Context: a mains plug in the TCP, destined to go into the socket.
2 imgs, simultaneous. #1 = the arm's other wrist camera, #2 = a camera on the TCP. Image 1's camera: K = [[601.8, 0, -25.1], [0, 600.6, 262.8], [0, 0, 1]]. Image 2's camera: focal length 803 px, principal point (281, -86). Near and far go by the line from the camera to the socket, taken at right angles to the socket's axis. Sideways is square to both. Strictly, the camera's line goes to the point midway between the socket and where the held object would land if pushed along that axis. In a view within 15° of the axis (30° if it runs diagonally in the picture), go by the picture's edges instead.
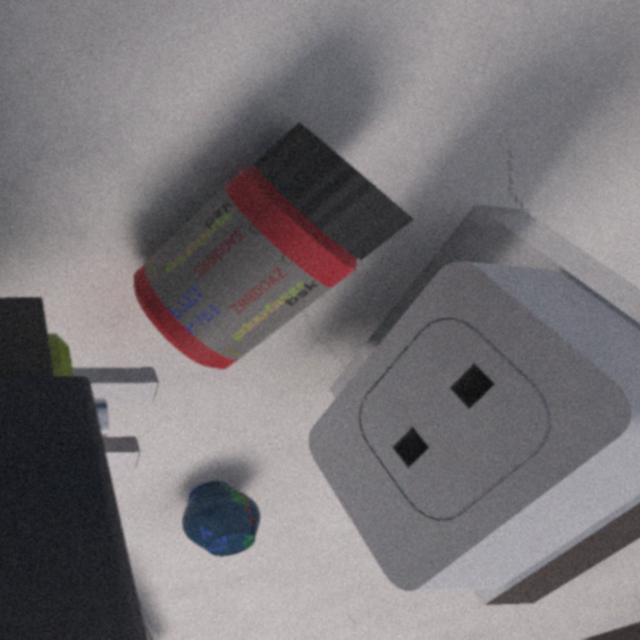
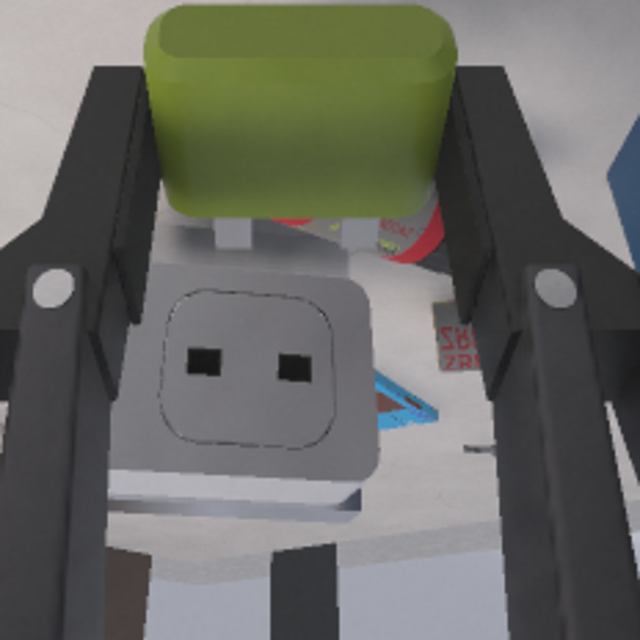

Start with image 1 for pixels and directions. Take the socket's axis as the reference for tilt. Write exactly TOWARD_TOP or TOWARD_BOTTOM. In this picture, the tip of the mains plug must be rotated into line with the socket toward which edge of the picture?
TOWARD_BOTTOM
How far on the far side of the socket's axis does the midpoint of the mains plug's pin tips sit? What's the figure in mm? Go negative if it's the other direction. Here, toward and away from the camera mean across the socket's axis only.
1
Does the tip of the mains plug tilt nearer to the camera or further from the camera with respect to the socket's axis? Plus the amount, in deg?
nearer, 12°
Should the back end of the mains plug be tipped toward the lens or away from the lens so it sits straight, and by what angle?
Toward the lens, 12°
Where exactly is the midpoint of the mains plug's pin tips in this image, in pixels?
(145, 421)
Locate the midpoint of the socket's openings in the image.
(439, 418)
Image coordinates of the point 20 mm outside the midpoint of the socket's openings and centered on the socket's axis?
(363, 415)
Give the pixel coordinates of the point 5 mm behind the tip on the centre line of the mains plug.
(121, 421)
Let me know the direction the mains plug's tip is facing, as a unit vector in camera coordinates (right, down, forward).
[1.00, -0.01, -0.01]
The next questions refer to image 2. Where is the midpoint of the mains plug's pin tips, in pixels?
(295, 239)
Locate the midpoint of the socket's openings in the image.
(249, 364)
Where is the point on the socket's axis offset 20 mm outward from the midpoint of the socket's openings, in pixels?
(263, 335)
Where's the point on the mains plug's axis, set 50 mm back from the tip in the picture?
(299, 49)
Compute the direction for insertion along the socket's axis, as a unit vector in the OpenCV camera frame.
[-0.18, 0.71, 0.68]
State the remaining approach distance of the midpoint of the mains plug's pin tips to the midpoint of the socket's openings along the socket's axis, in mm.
71 mm
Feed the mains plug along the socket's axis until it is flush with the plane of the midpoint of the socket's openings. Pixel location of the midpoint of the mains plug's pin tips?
(239, 368)
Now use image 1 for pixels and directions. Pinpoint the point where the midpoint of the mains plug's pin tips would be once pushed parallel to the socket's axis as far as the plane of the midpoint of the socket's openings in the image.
(436, 429)
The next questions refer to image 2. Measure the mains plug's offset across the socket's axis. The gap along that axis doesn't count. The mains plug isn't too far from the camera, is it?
No, it isn't.
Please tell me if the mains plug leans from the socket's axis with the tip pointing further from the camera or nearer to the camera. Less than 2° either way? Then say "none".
none
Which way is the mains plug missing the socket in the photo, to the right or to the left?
It's missing it to the left.
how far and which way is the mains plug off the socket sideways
2 mm left
